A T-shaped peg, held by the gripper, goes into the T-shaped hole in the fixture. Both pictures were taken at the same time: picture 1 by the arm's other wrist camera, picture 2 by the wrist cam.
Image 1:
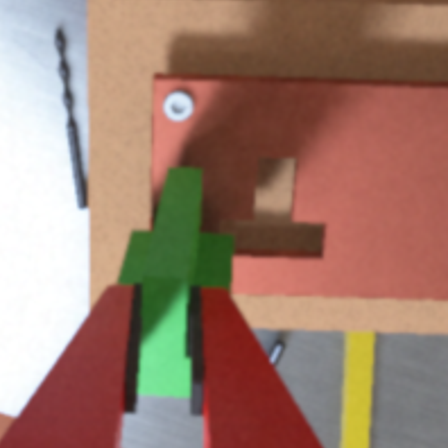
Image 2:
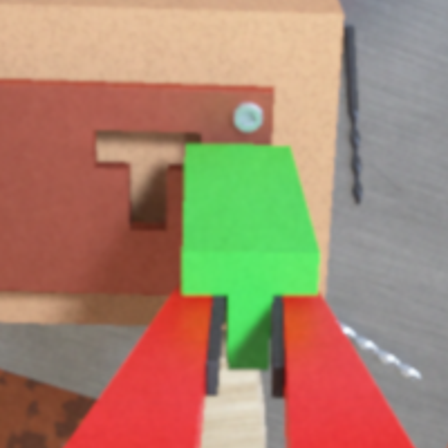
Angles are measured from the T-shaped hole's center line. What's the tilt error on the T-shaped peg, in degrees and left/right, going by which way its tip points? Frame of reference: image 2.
4° left
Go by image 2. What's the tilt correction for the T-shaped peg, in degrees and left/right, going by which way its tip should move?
4° right
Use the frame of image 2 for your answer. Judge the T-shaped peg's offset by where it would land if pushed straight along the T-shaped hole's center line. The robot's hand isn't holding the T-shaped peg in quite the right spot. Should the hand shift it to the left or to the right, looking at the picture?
It should shift it to the left.
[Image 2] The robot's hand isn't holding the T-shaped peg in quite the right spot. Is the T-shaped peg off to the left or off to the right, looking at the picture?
It's off to the right.
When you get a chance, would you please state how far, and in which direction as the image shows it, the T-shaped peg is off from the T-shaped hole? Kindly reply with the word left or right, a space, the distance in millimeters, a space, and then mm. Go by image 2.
right 19.8 mm
